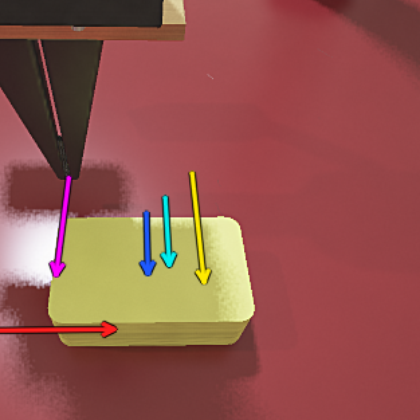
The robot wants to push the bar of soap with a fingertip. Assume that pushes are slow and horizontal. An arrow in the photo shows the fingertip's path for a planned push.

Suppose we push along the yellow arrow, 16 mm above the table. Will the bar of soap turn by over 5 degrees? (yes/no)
yes
